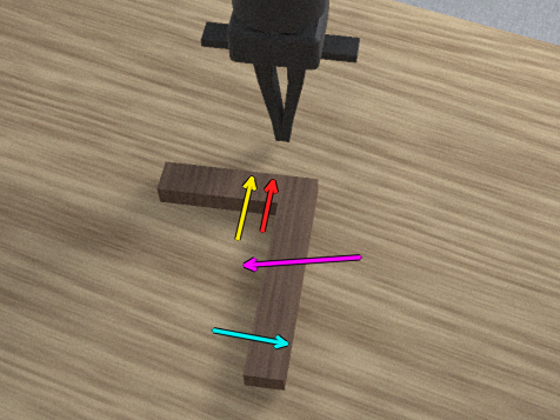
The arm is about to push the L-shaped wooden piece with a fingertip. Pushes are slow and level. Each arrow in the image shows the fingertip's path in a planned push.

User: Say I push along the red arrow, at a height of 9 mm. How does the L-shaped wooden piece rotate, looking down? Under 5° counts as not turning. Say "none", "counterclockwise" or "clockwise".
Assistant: none

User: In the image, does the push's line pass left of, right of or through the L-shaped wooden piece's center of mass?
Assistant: Through it

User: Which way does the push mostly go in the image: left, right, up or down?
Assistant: up

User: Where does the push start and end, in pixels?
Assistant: From (262, 230) to (273, 181)
